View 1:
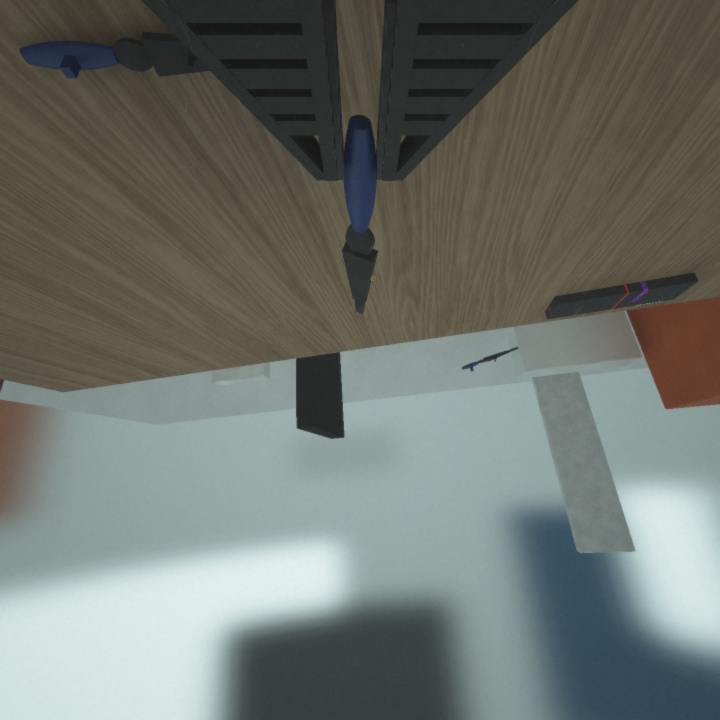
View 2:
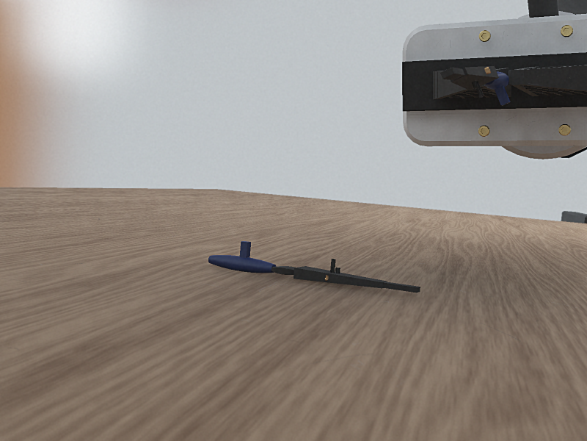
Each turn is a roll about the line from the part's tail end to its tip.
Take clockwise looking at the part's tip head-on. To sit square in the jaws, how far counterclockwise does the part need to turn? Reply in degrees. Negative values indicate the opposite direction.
-23
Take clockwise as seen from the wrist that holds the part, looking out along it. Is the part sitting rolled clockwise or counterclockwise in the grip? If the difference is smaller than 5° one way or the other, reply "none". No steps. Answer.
Clockwise
